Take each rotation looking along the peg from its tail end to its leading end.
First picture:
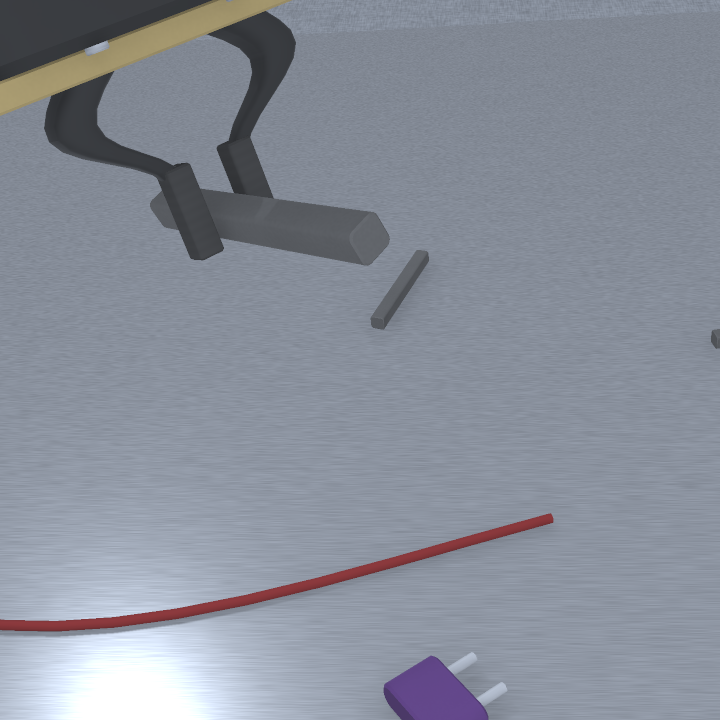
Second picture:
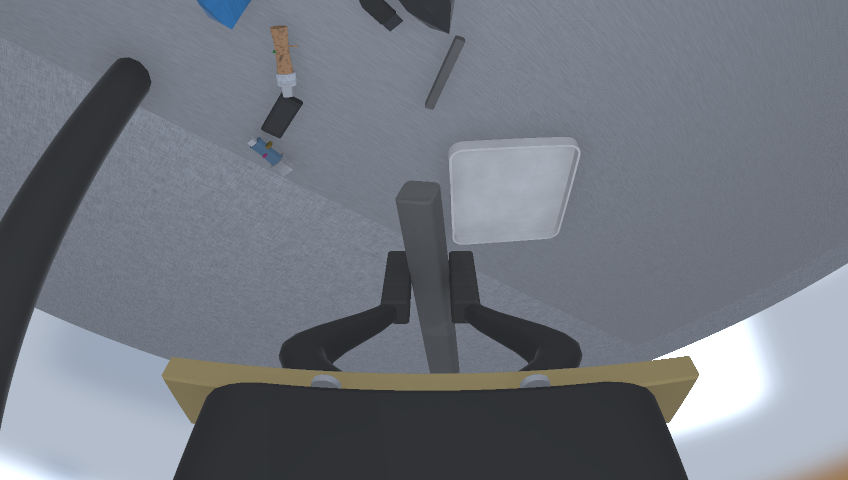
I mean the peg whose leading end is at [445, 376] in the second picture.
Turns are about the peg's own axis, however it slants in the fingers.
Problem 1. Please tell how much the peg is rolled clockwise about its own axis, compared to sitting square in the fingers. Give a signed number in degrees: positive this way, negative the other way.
17
